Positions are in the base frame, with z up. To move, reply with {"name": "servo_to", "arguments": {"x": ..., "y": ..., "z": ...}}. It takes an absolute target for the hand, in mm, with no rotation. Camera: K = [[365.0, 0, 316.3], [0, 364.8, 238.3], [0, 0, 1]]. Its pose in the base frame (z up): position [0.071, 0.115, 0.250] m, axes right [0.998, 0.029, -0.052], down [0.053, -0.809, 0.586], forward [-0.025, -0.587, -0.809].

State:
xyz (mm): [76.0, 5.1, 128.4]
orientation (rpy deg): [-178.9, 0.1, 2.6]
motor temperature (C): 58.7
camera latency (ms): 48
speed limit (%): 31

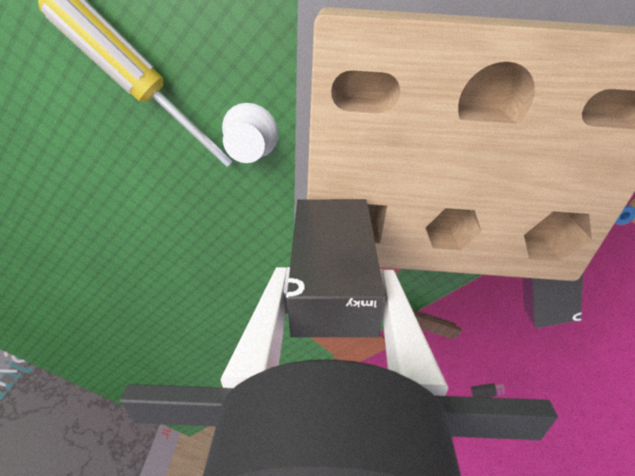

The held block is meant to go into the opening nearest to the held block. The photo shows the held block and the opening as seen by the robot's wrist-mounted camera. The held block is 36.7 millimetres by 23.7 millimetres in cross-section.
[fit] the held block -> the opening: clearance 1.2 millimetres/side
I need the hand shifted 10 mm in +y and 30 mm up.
{"name": "servo_to", "arguments": {"x": 76.0, "y": 15.1, "z": 158.4}}
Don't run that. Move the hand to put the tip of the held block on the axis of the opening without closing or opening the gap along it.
{"name": "servo_to", "arguments": {"x": 86.3, "y": -0.6, "z": 128.4}}
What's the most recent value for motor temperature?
58.7 C
